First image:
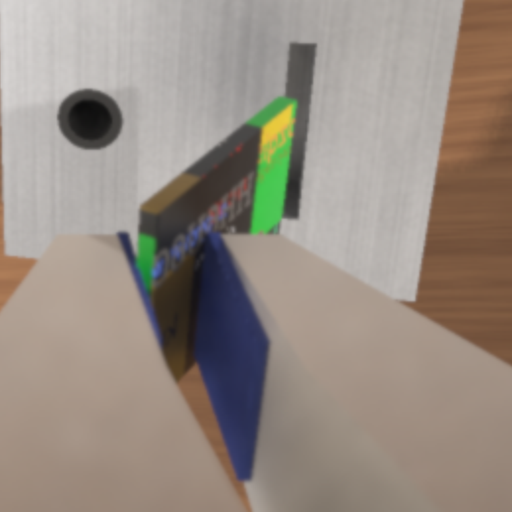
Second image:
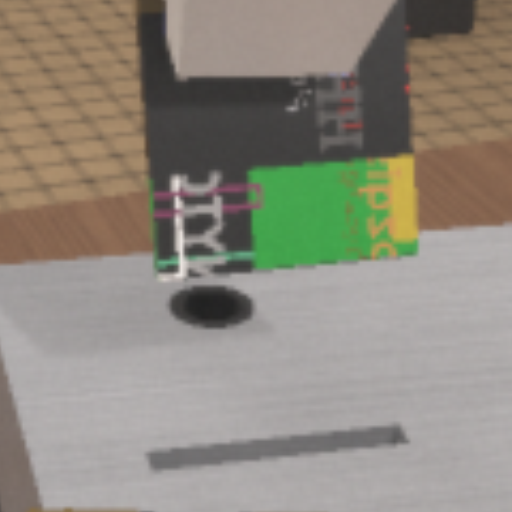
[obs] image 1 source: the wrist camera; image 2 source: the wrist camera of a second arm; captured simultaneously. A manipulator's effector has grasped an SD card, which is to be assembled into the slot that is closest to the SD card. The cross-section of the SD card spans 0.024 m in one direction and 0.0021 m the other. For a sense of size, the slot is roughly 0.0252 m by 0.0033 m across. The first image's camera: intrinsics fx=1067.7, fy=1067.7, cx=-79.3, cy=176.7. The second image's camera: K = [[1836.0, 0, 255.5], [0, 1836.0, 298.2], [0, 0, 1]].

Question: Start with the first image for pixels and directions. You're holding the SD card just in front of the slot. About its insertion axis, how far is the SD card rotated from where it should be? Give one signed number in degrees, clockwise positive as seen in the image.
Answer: +2°

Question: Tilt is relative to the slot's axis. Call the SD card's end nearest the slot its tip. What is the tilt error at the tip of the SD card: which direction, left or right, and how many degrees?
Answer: Right, 21°

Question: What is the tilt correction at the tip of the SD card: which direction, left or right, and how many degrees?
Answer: Left, 21°

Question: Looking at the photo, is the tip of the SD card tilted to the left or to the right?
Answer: To the right.

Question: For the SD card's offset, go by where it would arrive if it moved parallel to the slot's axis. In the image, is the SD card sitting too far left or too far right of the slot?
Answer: Left

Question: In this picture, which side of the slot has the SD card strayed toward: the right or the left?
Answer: It has strayed toward the left.

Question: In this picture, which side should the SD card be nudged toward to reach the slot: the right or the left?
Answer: It should be nudged toward the right.
